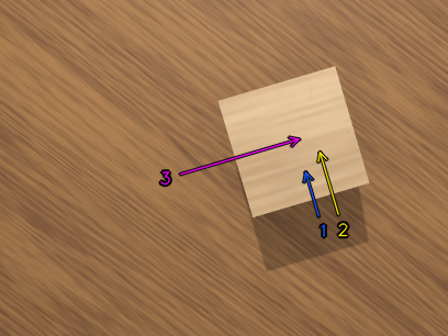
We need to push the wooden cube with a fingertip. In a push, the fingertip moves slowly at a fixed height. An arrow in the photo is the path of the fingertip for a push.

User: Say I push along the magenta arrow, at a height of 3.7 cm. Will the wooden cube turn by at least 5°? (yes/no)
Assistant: no
